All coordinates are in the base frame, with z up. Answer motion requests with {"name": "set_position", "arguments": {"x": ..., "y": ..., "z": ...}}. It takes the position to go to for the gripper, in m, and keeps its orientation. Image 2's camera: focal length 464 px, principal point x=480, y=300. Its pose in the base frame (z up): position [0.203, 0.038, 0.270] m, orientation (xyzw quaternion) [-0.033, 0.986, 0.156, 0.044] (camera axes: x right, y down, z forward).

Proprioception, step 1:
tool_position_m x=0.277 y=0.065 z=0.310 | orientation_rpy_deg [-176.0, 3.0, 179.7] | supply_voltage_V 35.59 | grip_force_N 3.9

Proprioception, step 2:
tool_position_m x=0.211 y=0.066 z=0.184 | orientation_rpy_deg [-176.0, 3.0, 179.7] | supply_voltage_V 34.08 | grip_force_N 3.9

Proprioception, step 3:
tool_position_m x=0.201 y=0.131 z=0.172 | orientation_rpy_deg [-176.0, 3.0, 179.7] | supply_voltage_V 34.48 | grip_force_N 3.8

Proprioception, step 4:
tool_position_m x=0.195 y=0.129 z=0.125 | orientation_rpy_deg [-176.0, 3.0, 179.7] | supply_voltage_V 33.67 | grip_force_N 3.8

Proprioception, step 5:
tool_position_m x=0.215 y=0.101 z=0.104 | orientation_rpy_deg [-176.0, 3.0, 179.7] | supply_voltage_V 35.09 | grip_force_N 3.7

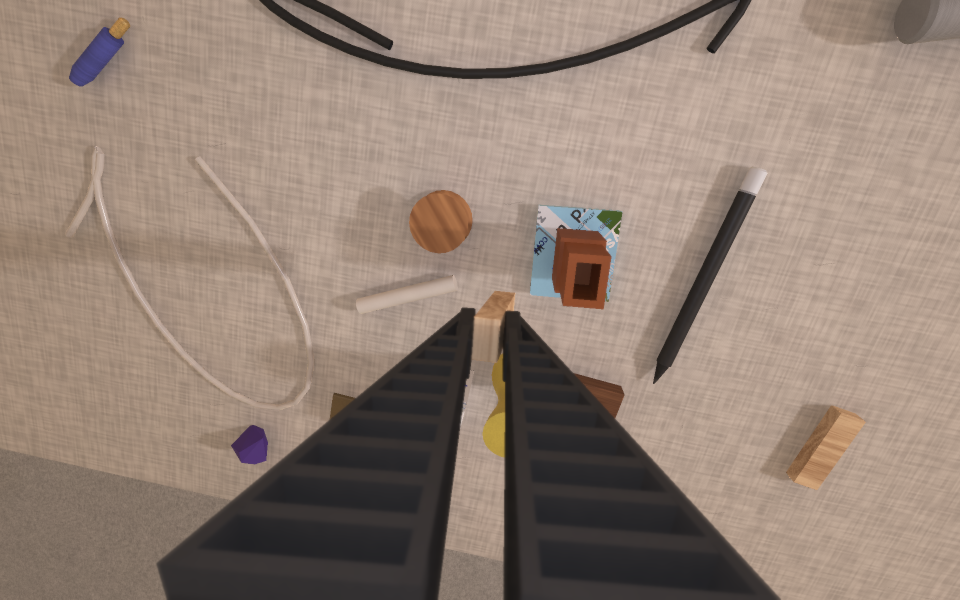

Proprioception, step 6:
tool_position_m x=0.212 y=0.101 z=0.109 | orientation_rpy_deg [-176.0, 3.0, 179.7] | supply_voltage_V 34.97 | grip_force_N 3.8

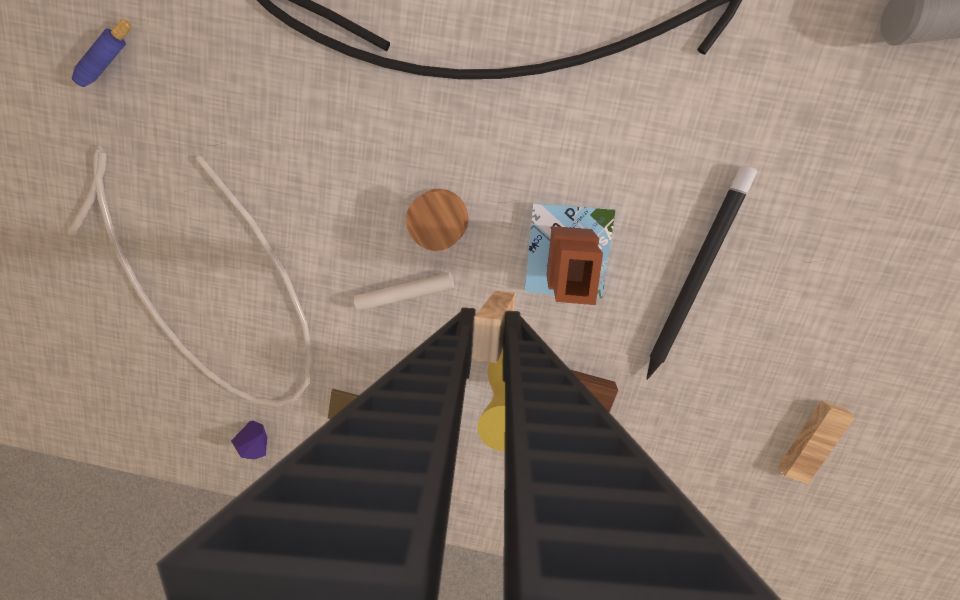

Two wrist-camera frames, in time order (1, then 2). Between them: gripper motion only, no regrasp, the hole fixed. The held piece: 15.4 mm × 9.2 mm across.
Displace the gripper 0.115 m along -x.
{"name": "set_position", "arguments": {"x": 0.097, "y": 0.101, "z": 0.109}}

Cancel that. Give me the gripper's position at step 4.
x=0.195 y=0.129 z=0.125

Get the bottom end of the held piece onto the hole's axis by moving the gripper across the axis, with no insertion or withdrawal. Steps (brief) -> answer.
Now at x=0.212 y=0.101 z=0.109
Move by x=-0.033 y=-0.014 z=0.000
x: 0.212 - 0.033 = 0.179
y: 0.101 - 0.014 = 0.087
z: 0.109 + 0.000 = 0.109
Final answer: {"name": "set_position", "arguments": {"x": 0.179, "y": 0.087, "z": 0.109}}
